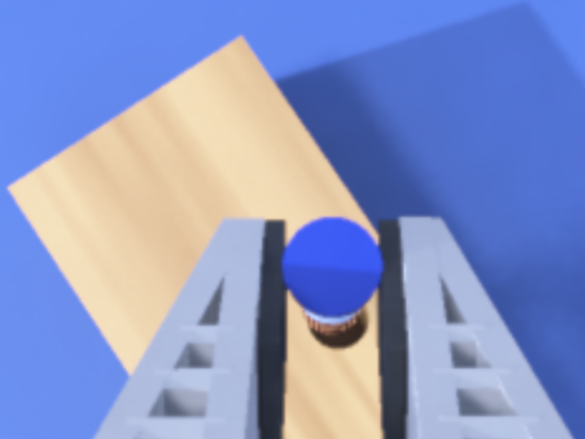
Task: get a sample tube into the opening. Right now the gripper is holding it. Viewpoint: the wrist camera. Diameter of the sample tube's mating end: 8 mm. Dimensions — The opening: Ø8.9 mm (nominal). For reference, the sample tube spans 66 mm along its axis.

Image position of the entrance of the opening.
(338,318)

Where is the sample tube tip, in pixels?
(331,304)

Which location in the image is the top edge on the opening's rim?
(338,287)

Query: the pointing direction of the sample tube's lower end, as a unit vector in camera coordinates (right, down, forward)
[0.00, 0.10, 0.99]

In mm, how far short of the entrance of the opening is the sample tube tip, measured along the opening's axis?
Unclear when looking along the axis: about 0 to 26 mm. A side view would help.

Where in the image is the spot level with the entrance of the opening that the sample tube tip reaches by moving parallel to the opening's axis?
(331,320)

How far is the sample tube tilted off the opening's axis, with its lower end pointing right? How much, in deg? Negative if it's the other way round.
-0.1

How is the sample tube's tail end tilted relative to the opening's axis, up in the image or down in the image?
Down

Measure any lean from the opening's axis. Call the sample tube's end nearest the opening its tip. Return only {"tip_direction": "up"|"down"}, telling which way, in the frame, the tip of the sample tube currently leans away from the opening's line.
{"tip_direction": "up"}

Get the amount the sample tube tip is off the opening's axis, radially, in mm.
1.0 mm
